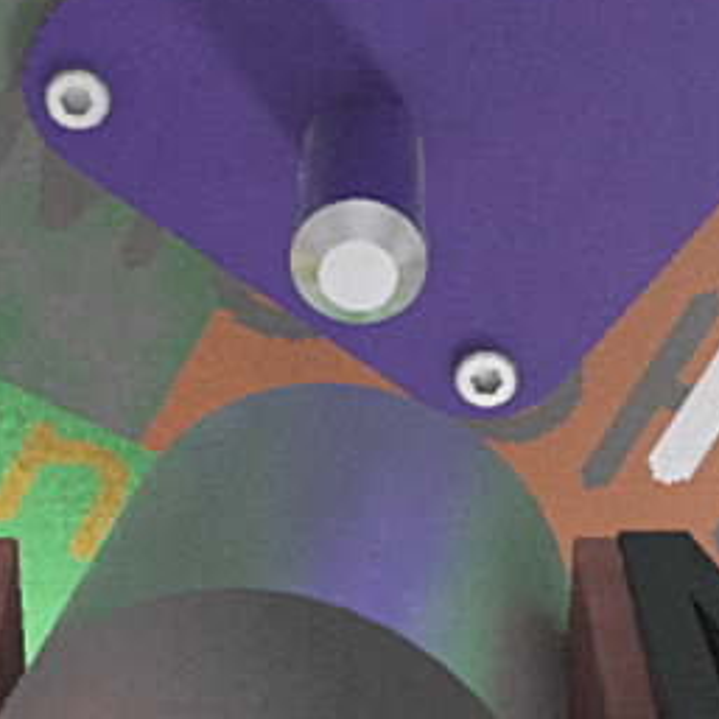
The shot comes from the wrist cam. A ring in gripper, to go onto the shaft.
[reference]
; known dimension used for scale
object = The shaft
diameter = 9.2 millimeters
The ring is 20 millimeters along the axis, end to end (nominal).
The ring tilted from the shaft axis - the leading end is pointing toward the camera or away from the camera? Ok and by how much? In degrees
Away, 11°
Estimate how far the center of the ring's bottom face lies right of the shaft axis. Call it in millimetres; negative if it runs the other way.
-0.3
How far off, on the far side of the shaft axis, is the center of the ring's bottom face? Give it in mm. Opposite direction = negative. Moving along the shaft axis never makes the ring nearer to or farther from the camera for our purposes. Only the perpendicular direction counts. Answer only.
-6.9
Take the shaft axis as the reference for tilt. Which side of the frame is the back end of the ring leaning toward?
Left
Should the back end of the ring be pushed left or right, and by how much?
Right, 6°
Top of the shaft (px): (357, 276)
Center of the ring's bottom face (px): (337, 606)
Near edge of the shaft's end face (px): (359, 240)
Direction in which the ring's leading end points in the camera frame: [0.16, -0.10, 0.98]
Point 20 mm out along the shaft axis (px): (351, 441)
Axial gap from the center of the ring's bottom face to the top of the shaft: 44.1 mm
